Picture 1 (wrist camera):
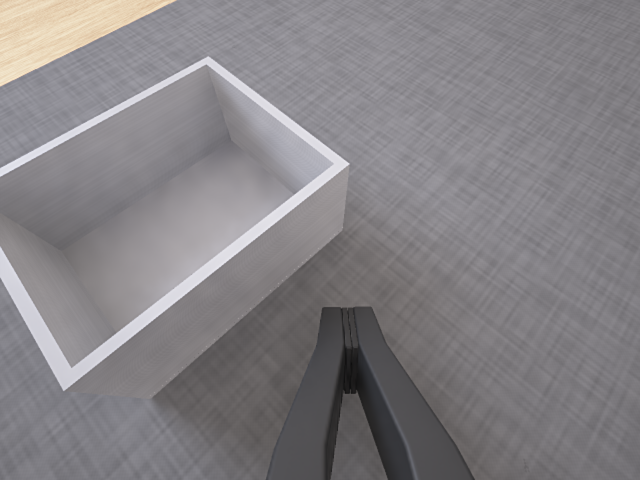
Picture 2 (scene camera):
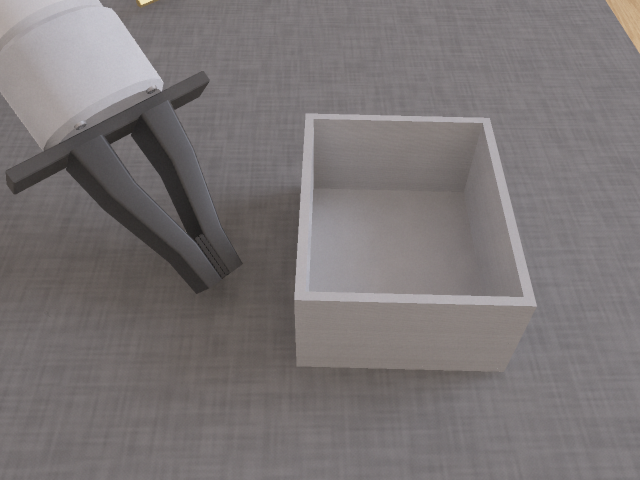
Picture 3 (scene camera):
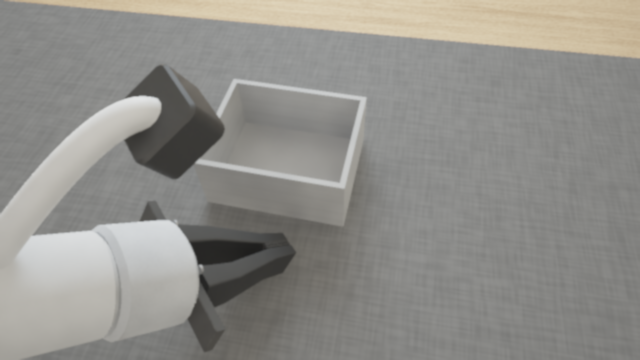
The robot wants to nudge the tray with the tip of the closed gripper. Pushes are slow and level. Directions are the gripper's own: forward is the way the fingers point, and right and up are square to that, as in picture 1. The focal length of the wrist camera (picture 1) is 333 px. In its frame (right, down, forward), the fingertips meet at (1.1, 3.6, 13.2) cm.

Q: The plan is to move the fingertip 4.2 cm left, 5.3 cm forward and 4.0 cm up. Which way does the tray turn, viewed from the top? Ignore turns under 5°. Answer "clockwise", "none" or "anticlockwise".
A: anticlockwise
